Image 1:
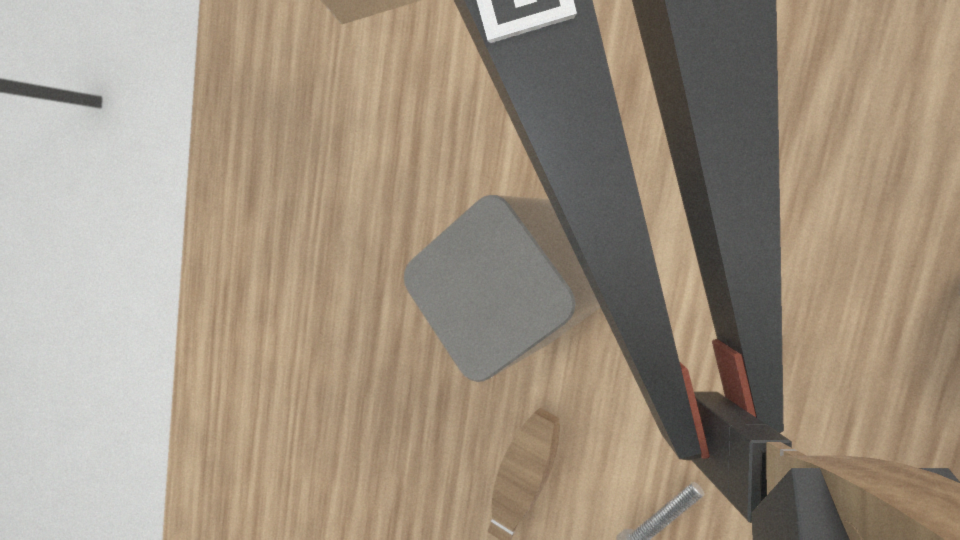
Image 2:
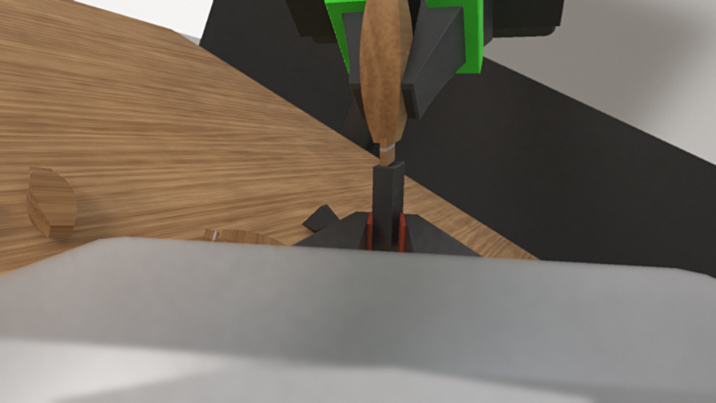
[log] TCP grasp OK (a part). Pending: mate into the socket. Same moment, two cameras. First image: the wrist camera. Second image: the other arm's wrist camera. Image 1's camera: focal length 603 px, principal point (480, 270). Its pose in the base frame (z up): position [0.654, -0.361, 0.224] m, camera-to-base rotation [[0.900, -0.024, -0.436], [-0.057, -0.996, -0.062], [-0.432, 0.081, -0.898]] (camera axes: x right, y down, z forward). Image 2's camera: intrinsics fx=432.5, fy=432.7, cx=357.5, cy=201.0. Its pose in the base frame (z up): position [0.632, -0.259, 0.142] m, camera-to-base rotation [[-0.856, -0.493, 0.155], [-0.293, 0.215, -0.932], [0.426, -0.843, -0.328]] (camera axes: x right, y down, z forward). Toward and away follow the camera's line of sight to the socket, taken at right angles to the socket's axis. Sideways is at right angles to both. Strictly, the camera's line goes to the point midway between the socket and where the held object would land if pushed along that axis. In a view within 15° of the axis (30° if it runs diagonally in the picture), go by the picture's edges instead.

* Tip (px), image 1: (772, 469)
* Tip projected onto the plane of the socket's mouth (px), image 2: (387, 165)
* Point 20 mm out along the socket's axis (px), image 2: (391, 106)
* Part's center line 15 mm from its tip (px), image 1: (820, 498)

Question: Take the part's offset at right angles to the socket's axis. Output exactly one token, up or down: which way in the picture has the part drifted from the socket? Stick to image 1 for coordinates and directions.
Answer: up

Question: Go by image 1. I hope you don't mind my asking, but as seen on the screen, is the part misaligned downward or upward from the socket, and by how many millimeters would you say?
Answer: Upward, 2.1 mm
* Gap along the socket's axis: 0.06 cm

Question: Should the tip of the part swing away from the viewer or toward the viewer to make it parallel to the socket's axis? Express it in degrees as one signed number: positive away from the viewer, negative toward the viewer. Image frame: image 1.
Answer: -3

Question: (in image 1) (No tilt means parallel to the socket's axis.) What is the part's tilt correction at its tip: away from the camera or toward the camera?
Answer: The tip needs 3° toward the camera.
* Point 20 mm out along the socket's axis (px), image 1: (836, 538)
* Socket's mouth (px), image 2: (389, 164)

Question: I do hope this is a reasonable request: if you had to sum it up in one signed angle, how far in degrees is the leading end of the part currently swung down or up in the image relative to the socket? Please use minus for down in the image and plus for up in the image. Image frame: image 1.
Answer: -4°
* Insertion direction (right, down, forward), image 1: [0.00, -0.06, 1.00]

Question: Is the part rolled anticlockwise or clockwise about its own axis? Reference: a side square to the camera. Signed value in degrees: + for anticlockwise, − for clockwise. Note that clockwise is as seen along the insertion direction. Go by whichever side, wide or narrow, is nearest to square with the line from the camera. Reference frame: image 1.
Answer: 32
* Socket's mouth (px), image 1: (770, 482)
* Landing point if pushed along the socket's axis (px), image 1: (771, 468)
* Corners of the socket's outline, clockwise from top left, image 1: (763, 453), (779, 453), (777, 510), (761, 511)
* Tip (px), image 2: (387, 163)
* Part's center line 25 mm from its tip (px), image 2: (387, 89)

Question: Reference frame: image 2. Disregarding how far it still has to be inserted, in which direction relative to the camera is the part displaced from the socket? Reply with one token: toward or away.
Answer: toward

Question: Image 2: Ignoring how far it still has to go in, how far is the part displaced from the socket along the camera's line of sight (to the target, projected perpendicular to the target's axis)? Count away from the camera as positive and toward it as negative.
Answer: -2.6 mm
